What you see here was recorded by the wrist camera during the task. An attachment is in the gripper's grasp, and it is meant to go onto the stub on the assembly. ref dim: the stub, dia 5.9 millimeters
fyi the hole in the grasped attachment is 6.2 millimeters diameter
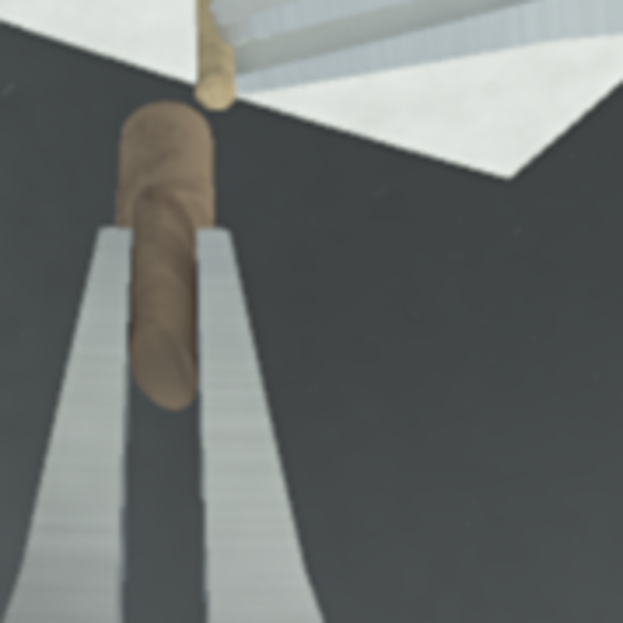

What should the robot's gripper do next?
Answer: Move the attachment 7.2 mm right and 1.3 mm towards the camera. Then slide it straight on.
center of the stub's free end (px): [216, 96]
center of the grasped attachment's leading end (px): [166, 138]
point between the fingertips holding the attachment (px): [164, 253]
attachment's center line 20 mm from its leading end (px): [164, 226]
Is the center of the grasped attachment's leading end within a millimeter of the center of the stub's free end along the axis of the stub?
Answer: no
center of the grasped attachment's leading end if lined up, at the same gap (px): [217, 130]
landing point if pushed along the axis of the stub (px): [167, 104]
